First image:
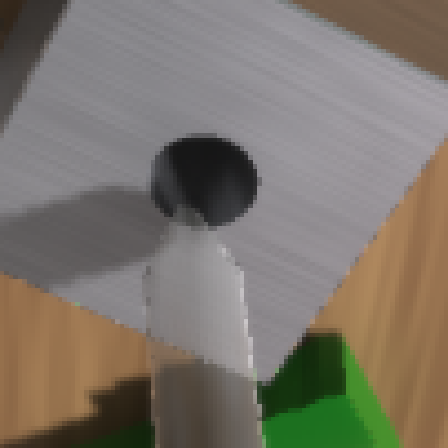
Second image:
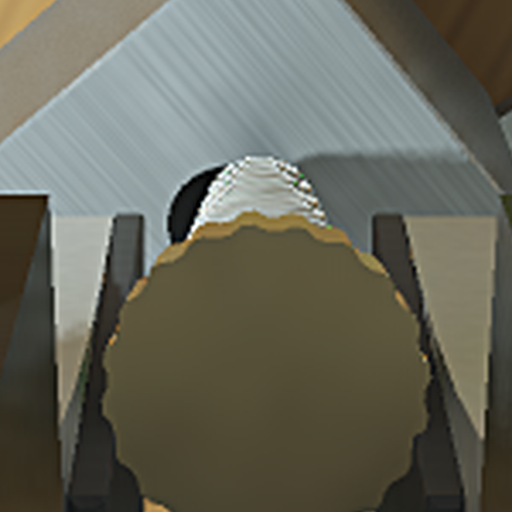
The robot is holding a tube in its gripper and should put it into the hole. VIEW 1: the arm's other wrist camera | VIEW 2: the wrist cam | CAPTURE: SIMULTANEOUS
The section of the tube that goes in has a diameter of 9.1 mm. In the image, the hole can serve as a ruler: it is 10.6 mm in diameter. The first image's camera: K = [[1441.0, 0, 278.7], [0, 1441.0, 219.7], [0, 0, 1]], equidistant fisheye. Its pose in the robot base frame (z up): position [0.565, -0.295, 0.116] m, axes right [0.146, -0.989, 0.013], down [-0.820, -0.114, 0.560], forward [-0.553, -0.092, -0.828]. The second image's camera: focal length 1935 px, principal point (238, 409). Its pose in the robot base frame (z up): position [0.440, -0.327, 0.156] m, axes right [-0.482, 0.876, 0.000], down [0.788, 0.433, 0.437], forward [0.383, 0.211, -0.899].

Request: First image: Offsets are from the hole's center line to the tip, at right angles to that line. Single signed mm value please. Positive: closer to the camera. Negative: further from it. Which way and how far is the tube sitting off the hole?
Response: -3.0
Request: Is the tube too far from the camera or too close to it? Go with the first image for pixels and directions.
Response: Too far from the camera, by 3.0 mm.
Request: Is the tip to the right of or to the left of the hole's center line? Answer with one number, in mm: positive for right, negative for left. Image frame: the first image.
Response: -1.5
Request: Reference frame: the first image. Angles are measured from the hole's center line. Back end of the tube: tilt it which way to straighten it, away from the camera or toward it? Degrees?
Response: Toward the camera, 15°
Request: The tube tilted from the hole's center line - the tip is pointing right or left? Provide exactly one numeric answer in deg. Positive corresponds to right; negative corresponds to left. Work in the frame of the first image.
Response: -7
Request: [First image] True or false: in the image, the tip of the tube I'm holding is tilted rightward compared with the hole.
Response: False
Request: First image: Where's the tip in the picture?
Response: (185, 213)
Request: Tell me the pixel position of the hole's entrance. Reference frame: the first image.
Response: (203, 182)
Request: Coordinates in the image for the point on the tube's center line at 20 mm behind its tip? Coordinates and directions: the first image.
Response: (203, 386)
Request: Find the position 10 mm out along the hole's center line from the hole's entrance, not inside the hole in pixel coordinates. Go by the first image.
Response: (199, 242)
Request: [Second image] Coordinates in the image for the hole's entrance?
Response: (229, 225)
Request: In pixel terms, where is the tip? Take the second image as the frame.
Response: (260, 206)
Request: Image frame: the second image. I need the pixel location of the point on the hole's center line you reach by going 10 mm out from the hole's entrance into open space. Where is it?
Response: (229, 268)
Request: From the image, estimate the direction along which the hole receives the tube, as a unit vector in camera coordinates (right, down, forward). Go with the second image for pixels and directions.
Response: [0.00, -0.44, 0.90]
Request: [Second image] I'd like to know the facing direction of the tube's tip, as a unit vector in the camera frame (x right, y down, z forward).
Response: [0.01, -0.17, 0.99]
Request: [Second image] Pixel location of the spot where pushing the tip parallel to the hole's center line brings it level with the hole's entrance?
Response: (260, 202)
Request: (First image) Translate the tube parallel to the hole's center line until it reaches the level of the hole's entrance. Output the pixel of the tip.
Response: (186, 207)
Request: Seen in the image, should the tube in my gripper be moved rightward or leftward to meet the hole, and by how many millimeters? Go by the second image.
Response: Leftward, 2.6 mm
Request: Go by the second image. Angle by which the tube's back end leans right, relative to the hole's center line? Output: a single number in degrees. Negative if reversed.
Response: 0
